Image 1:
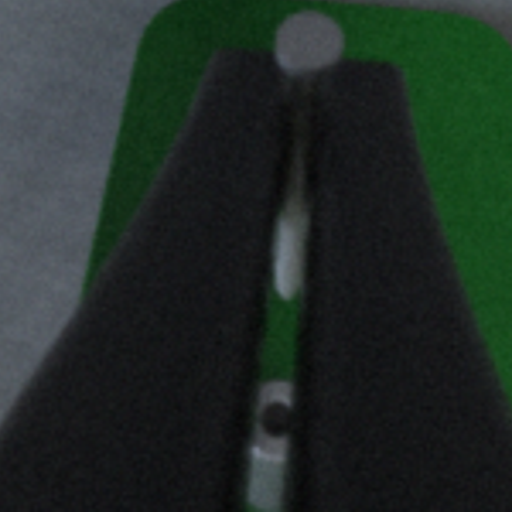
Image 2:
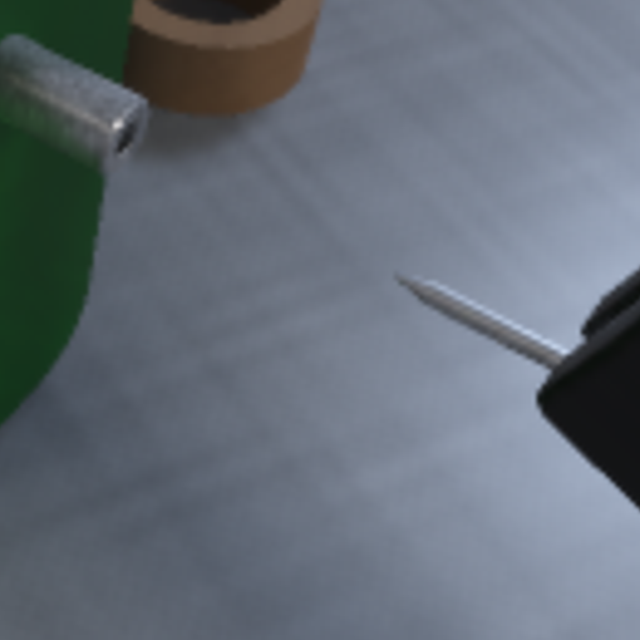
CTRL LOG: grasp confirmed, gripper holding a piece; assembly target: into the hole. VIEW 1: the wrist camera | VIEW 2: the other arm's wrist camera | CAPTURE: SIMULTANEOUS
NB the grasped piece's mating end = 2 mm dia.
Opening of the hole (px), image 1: (277, 417)
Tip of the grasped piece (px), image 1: (286, 299)
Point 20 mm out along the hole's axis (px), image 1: (287, 322)
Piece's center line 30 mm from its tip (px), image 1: (305, 91)
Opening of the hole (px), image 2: (128, 138)
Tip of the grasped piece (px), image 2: (394, 274)
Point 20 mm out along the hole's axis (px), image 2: (343, 251)
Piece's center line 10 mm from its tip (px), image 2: (517, 338)
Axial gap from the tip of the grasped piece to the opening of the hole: 24.2 mm
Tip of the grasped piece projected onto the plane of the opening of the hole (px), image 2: (130, 136)
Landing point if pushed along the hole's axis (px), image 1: (274, 417)
